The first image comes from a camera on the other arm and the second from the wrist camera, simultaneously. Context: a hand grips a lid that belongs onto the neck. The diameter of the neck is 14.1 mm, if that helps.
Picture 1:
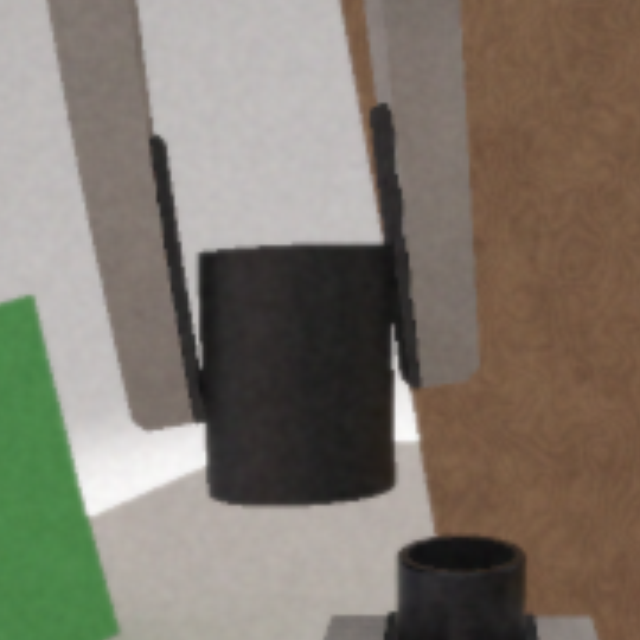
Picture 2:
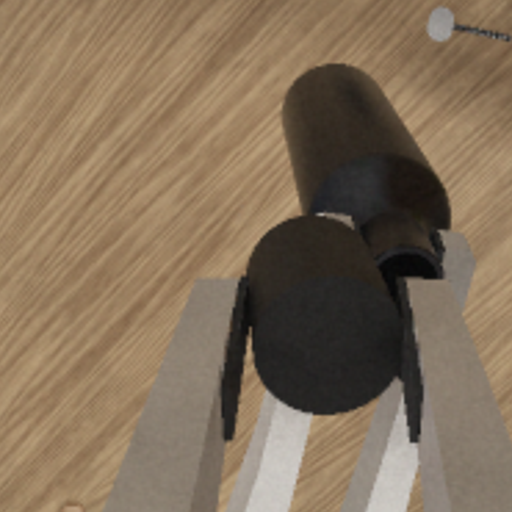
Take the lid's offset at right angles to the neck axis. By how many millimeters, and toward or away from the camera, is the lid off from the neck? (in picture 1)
3.4 mm away from the camera.
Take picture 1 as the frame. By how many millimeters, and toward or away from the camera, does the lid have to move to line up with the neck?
3.4 mm toward the camera.
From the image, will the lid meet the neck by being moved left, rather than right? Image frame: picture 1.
No
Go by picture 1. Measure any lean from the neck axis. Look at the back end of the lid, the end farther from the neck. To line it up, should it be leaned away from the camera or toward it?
Toward it
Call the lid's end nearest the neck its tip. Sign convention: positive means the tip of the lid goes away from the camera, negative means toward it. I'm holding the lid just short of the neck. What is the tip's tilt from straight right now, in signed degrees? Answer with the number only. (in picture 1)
-5
